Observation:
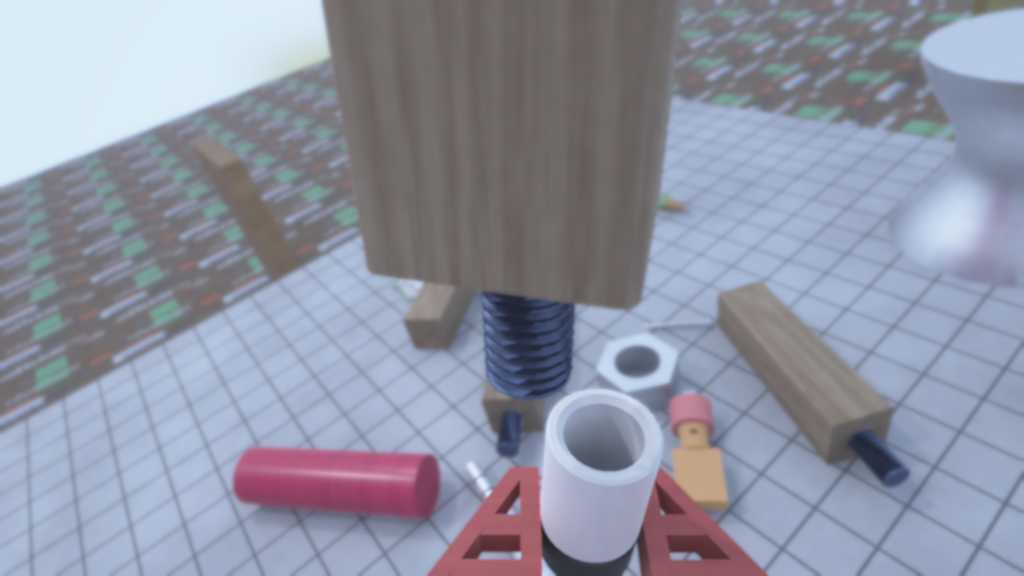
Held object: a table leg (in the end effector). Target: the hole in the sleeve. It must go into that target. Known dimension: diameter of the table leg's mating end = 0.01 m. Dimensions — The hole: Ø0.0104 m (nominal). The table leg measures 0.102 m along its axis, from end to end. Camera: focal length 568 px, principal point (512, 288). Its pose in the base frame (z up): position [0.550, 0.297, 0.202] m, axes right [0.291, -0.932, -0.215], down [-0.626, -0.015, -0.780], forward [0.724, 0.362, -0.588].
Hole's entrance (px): (604, 431)
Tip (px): (528, 371)
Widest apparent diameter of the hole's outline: 84 px
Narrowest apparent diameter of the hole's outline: 66 px
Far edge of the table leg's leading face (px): (534, 345)
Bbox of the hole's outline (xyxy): [563, 399, 646, 467]
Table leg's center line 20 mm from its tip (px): (527, 211)
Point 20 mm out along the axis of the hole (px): (626, 312)
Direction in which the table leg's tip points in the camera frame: [0.02, 0.84, 0.54]
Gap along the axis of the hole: 11 mm
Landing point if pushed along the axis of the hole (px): (526, 431)
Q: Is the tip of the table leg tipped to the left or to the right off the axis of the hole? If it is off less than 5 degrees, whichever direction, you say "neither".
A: neither
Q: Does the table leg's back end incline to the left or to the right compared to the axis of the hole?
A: Left
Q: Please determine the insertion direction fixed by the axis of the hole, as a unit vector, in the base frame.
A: [-0.04, 0.22, -0.97]
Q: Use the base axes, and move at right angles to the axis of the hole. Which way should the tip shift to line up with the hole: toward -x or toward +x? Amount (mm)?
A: 3 mm +x
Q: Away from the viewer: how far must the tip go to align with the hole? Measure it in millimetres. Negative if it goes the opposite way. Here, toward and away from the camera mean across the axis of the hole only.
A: +2
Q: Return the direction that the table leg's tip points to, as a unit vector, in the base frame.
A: [-0.13, 0.16, -0.98]
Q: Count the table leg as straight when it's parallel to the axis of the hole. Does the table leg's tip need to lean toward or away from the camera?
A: It needs to lean away from the camera.
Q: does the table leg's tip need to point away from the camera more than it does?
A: yes
